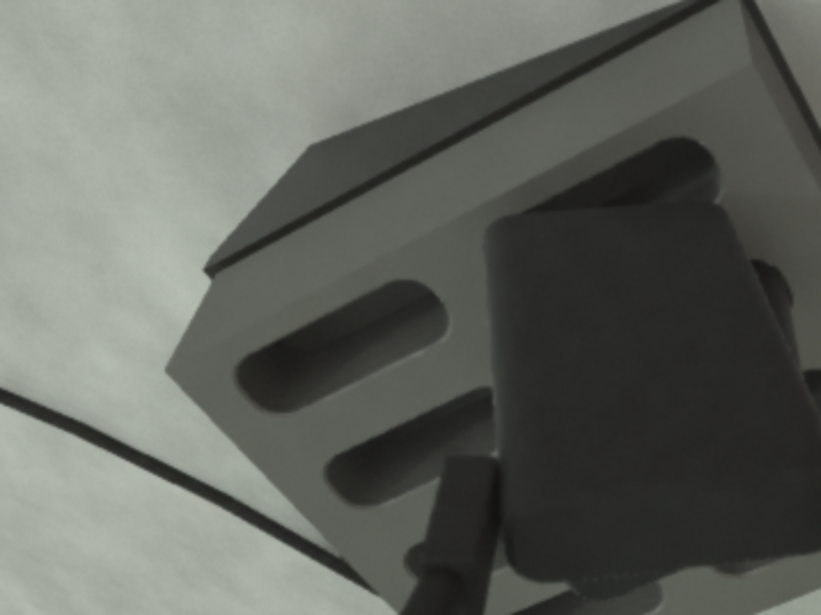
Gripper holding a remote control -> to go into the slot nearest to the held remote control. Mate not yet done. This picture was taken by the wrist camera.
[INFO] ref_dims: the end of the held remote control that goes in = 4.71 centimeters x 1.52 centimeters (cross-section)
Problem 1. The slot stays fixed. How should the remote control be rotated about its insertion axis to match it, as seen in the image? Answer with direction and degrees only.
counterclockwise 29 degrees
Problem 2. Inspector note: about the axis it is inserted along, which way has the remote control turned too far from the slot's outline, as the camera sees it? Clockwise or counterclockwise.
clockwise
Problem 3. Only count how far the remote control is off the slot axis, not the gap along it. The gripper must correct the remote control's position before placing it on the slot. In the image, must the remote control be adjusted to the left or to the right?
To the left
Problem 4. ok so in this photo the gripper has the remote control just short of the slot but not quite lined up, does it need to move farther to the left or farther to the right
farther to the left
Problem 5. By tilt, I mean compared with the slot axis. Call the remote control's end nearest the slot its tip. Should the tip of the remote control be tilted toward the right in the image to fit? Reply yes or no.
yes
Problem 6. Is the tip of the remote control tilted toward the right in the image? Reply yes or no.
no
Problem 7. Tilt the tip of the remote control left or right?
Right
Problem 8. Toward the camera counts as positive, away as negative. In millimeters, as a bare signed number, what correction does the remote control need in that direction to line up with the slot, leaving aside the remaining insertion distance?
2
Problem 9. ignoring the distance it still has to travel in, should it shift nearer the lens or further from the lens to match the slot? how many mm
nearer the lens, 2 mm
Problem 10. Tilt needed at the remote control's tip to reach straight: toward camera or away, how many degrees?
Toward, 2°
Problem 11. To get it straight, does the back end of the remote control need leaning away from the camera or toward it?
Away from the camera
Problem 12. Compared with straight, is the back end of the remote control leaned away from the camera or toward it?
Toward the camera
